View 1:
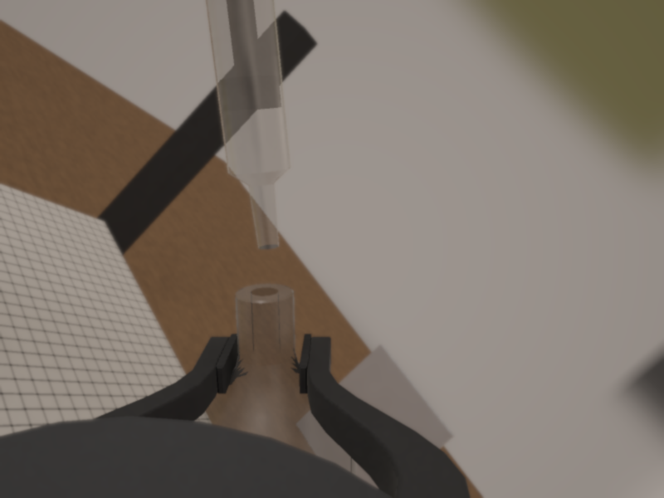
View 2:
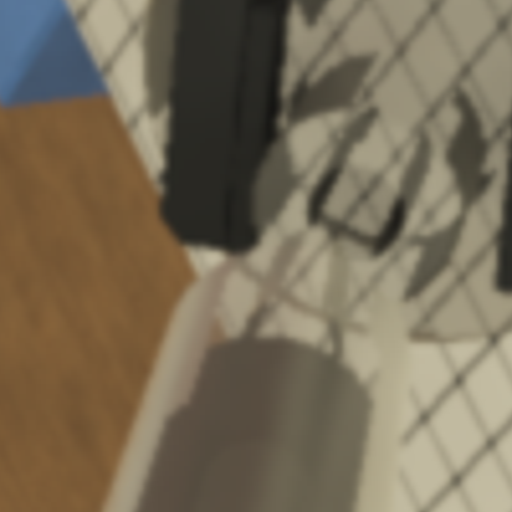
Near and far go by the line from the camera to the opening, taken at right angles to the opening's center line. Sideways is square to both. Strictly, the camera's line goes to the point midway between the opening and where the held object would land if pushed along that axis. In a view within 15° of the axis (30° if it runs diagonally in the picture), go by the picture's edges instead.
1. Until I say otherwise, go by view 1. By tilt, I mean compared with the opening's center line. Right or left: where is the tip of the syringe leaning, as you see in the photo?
right

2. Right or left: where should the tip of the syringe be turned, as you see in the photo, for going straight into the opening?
left

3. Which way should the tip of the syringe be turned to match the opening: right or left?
Left

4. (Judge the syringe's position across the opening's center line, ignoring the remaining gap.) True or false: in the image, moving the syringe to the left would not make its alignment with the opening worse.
True

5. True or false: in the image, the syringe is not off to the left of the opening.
True

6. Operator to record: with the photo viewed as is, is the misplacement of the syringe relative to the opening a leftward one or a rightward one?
Rightward
